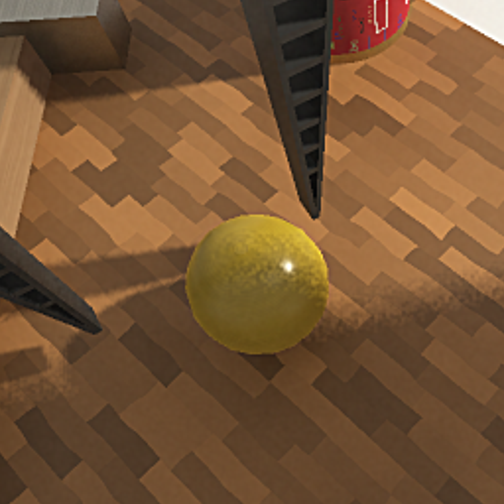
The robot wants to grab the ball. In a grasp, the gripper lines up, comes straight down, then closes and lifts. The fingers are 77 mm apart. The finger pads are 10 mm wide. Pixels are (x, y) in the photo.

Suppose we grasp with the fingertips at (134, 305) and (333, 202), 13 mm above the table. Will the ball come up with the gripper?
No
